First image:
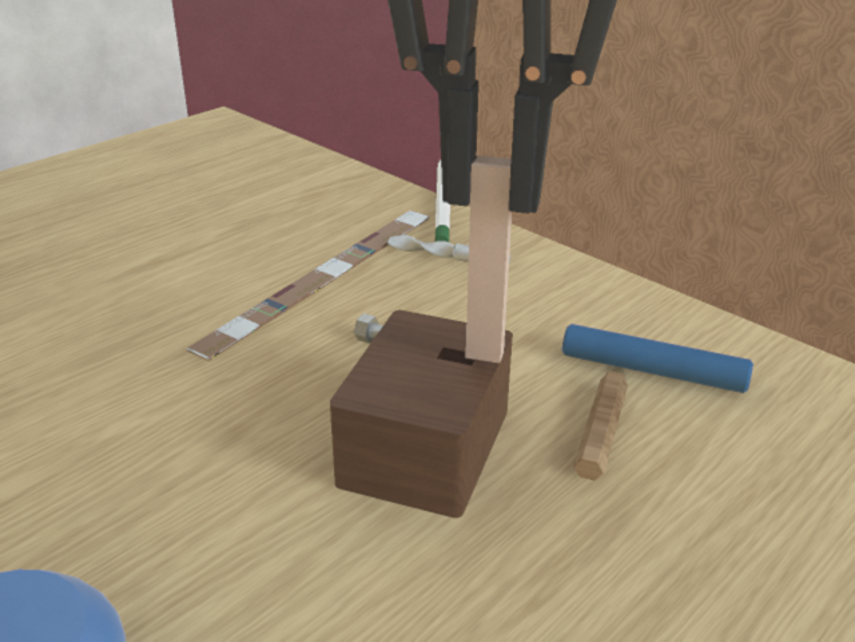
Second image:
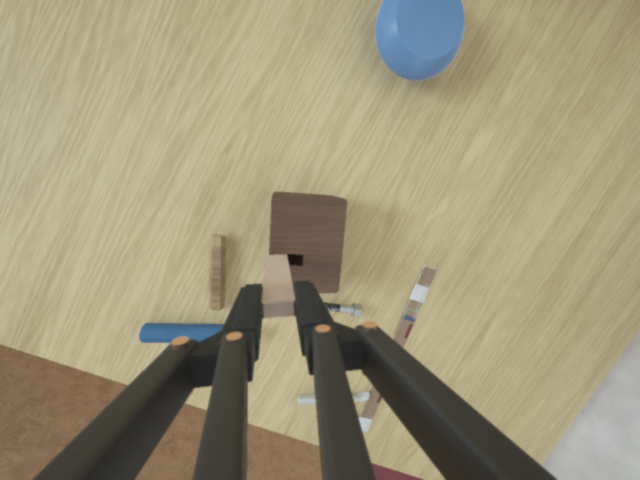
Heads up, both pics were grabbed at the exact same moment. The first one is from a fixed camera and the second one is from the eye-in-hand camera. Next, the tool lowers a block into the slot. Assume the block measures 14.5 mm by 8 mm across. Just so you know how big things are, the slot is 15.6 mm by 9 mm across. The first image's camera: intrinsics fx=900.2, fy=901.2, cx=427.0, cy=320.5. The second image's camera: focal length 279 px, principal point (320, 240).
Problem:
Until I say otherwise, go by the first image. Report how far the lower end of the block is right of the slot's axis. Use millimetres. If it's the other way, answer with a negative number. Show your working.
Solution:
Tip at (484, 356), slot at (457, 356)
Gap along the axis ≈ 3.4 mm
Pushed straight in, it lands at (484, 362)
Its miss has a component of 27.2 px right
Scale that way ≈ 2.38 px/mm
Offset = 27.2 / 2.38 = 11.4 mm
Final answer: 11.4

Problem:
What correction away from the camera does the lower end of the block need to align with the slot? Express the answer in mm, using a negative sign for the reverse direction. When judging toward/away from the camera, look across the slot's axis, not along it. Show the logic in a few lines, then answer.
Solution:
The first image: tip at (484, 356), slot at (457, 356)
The second image: tip at (277, 259), slot at (293, 259)
Let g be the gap along the axis, d the offset away from the first image's camera, and s the offset to the right in the first image
s ≈ 11.4 mm
In the first image it looks 0.4 mm out along the axis: 0.82 g + 0.57 d - 0.01 s = 0.4
In the second image it looks -2.9 mm out along the axis: 0.28 g + 0.96 d - 0.01 s = -2.9
Solving: g = 3.3 mm, d = -3.9 mm
Final answer: 3.9

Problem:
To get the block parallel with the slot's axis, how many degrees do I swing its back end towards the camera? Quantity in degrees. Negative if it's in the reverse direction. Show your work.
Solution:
Tip at (484, 356)
50 mm back along its center line: (489, 251)
If it were straight, that would be at (490, 249)
The difference has a component of 1.4 px closer to the camera
At about 1.23 px/mm, that's 1.4 / 1.23 = 1.1 mm
Its back end leans asin(1.1 / 50) = 1° that way, so its tip points farther from the camera
Final answer: -1
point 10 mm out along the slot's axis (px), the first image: (457, 336)
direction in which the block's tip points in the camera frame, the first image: [0.00, 0.83, 0.56]
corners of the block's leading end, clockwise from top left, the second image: (267, 255), (285, 255), (285, 263), (268, 264)
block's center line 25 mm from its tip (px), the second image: (277, 269)
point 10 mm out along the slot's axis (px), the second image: (293, 263)
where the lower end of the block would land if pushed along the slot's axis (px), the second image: (276, 258)
